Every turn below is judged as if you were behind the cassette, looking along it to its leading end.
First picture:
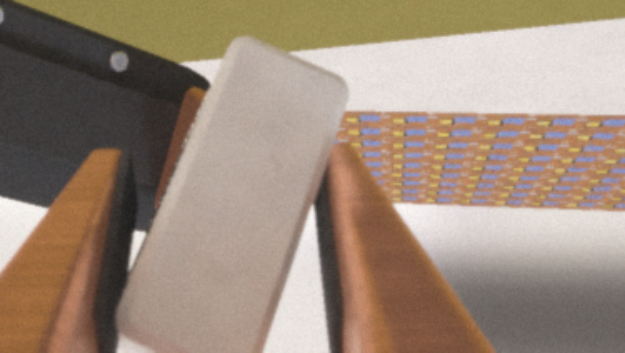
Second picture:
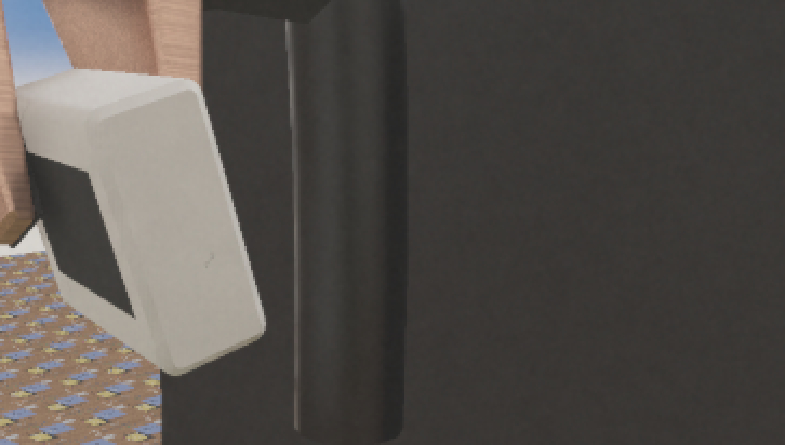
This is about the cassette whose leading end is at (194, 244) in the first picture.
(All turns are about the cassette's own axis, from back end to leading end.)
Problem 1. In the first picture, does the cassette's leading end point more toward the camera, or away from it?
Away
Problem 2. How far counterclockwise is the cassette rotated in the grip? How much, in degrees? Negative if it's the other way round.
-23
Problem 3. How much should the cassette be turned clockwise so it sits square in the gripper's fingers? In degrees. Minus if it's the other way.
-23
